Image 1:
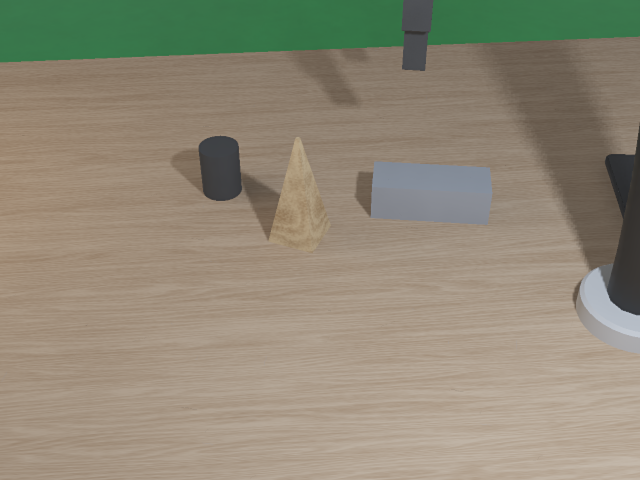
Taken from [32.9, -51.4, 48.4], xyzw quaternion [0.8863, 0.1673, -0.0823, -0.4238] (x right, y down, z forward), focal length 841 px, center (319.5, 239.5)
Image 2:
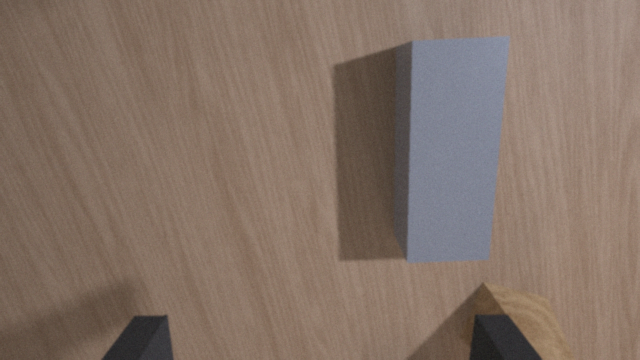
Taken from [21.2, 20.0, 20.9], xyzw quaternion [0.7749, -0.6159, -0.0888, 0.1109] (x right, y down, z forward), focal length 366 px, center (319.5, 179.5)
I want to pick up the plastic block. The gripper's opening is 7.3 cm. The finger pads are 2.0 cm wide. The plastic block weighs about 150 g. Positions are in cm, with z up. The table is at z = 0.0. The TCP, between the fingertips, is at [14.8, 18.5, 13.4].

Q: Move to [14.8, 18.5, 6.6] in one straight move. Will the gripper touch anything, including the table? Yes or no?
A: No

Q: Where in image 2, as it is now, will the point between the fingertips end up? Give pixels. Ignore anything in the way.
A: [320, 233]

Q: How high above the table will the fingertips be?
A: 6.6 cm
